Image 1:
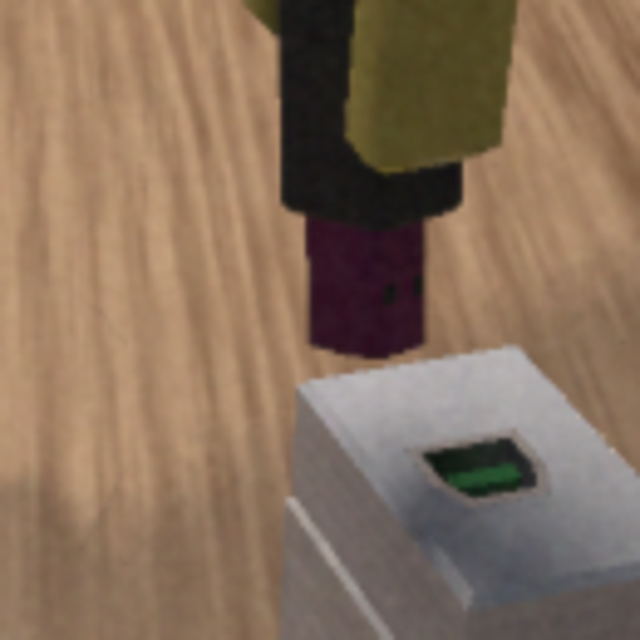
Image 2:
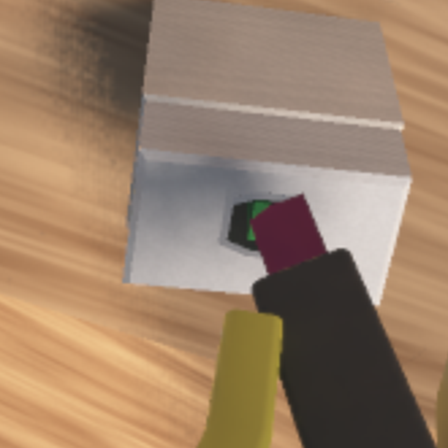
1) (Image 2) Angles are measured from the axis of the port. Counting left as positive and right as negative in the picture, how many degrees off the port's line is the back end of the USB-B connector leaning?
-12°
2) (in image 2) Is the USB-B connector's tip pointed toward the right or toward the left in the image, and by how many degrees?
Toward the left, 12°
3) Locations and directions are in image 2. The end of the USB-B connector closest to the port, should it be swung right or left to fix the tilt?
It should be swung right.
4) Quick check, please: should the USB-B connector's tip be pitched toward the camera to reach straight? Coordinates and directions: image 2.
No
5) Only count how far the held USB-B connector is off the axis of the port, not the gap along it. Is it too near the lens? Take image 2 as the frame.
Yes
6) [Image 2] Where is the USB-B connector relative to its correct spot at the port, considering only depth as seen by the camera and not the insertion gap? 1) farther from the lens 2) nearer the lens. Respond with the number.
2
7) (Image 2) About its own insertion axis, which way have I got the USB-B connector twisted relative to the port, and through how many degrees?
Counterclockwise, through 25 degrees.
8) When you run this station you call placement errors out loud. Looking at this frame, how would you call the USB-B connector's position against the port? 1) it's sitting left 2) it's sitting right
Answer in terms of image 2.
2
